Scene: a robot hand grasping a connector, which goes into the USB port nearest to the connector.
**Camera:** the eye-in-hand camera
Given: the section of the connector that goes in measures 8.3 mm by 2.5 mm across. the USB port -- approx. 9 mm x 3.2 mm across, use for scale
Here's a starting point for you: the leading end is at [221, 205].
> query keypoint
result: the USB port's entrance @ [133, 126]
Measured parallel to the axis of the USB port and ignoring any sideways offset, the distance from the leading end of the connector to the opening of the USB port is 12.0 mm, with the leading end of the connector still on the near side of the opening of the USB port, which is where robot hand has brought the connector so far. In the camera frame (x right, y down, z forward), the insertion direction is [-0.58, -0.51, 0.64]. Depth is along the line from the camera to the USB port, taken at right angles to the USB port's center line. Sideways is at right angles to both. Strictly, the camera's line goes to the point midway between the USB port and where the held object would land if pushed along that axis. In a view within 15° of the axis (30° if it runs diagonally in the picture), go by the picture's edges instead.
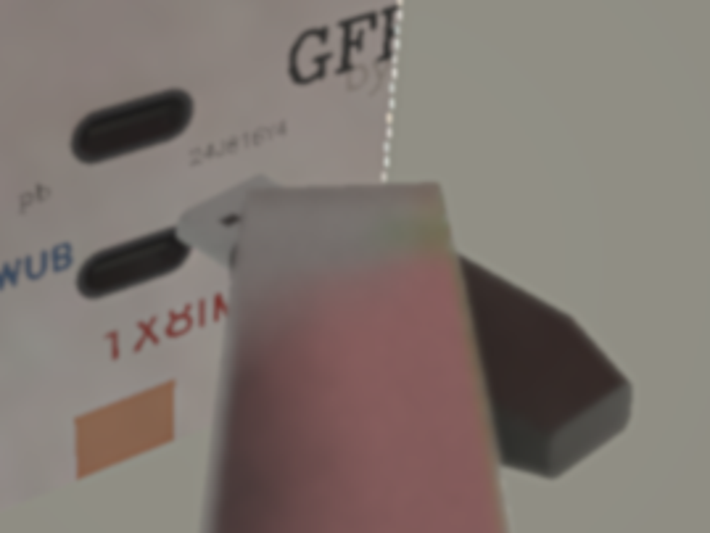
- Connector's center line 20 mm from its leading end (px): [427, 331]
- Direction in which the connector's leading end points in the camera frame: [-0.68, -0.41, 0.61]
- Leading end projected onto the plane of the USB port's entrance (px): [134, 125]
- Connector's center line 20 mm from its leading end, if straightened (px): [395, 365]

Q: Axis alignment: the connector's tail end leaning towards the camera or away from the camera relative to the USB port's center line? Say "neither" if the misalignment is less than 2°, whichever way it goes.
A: neither

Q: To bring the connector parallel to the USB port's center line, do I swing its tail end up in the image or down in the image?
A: Down

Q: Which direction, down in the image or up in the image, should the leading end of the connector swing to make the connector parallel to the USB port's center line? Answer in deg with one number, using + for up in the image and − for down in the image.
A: +8

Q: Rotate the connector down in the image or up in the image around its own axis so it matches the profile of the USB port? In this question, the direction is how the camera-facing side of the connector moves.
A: Up
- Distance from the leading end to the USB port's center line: 0.1 mm
